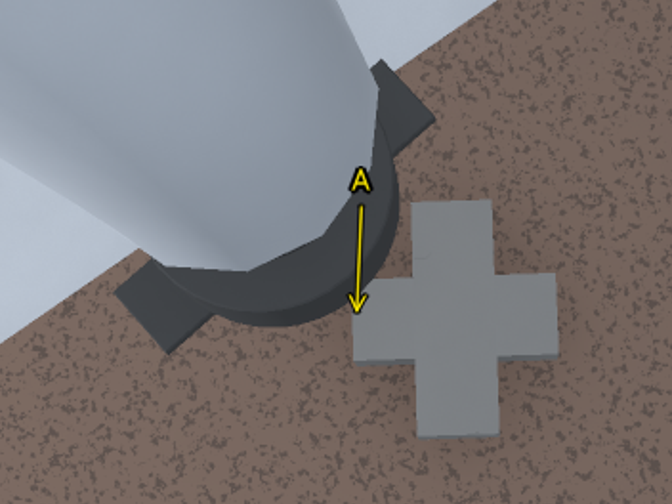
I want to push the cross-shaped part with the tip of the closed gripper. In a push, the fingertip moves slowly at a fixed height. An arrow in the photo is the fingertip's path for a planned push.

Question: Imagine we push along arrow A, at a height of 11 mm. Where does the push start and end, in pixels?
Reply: From (361, 206) to (356, 310)

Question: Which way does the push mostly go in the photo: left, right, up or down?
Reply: down

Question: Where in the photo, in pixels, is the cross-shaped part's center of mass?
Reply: (455, 320)

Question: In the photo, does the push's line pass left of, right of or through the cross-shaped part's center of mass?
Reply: Left of it

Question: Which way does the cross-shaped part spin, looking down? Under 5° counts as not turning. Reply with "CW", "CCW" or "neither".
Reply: CCW
